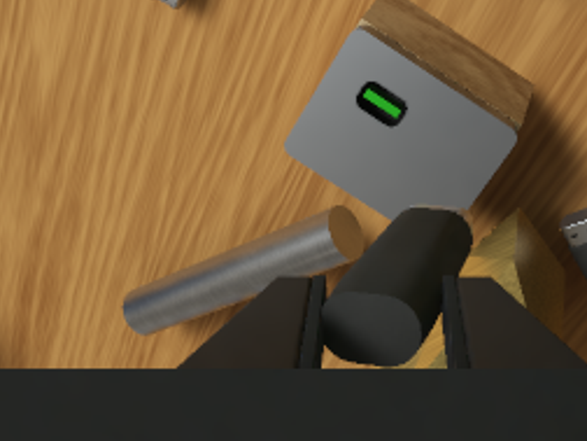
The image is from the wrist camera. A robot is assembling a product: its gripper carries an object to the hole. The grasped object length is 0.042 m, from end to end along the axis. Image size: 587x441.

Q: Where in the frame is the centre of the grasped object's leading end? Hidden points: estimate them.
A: (439, 225)
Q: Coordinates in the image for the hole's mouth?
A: (381, 104)
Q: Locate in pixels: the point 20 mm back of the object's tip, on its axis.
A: (412, 265)
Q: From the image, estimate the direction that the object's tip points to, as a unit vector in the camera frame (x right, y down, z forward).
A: [0.24, -0.28, 0.93]
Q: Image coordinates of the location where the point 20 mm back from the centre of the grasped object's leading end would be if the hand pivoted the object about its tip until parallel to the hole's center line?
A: (431, 276)
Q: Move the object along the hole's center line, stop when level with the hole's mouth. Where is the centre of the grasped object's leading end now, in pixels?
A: (452, 145)
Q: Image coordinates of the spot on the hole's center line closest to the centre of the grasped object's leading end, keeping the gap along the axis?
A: (342, 169)
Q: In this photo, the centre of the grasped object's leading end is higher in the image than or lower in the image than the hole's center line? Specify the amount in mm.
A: 8.4 mm lower
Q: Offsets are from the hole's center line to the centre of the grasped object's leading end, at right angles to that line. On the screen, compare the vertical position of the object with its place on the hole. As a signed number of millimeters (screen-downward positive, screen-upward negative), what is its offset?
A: +8.4 mm
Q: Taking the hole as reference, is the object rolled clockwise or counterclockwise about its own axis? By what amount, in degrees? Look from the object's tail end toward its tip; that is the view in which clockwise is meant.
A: 31.9° counterclockwise
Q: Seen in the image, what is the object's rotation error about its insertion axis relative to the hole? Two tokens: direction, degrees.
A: anticlockwise 31.9
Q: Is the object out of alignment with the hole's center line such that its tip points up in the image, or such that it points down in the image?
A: down
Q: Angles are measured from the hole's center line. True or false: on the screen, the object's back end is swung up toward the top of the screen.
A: True
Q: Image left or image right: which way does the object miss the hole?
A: Image right
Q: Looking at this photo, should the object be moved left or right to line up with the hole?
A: It should be moved left.
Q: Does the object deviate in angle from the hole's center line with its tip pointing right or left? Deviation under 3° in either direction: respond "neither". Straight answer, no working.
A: right
